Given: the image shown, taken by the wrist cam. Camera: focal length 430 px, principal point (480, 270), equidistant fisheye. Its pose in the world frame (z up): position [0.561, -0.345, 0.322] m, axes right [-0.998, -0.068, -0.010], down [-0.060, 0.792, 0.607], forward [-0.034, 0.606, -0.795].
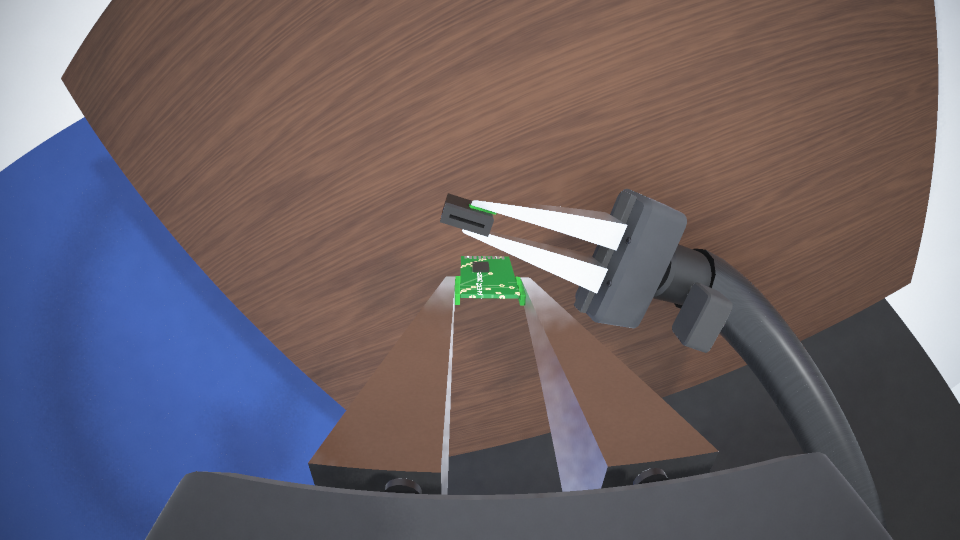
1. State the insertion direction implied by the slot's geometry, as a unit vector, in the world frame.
[0.02, 0.29, -0.96]
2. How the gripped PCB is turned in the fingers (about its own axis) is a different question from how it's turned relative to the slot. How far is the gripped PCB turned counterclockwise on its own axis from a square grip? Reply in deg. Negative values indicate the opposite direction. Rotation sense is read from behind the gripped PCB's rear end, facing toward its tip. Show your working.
Across its tip, its midline runs from (461, 257) to (508, 258)
Square in the fingers, that would run from (461, 257) to (508, 258)
So it's rolled about 0°
=> 0
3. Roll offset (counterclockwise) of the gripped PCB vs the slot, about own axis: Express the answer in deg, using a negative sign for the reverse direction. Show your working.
Across its tip, its midline runs from (461, 257) to (508, 258)
Matched to the slot, that would run from (462, 250) to (507, 264)
So it's rolled about 17° counterclockwise
=> 17
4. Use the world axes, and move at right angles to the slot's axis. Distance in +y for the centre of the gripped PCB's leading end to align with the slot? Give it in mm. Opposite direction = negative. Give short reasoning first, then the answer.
Move right ≈ -7.6 mm, along [-1.00, -0.06, -0.04]
Move down in the image ≈ 0.5 mm, along [-0.07, 0.95, 0.29]
y: -7.6 × -0.06 + 0.5 × 0.95 = 0.9 mm
=> 0.9
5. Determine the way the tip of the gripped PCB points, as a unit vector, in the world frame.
[0.02, 0.29, -0.96]
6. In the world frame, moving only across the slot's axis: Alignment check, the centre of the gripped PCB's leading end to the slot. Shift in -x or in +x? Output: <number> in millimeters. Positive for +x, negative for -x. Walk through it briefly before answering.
Move right ≈ -7.6 mm, along [-1.00, -0.06, -0.04]
Move down in the image ≈ 0.5 mm, along [-0.07, 0.95, 0.29]
x: -7.6 × -1.0 + 0.5 × -0.07 = 7.6 mm
=> 7.6
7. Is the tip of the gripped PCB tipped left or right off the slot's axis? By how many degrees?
0°
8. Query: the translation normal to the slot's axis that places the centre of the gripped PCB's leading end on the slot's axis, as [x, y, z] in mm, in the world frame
[7.6, 0.9, 0.5]
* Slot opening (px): (466, 221)
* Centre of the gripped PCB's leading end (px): (485, 257)
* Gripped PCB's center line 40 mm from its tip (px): (489, 294)
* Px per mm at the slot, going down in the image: 1.7
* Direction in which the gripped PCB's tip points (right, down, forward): [-0.03, -0.35, 0.94]
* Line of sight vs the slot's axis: 14°
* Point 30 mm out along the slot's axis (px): (467, 235)
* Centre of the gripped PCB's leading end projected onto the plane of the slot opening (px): (479, 220)
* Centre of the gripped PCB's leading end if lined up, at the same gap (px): (467, 258)
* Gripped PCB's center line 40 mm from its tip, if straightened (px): (490, 294)
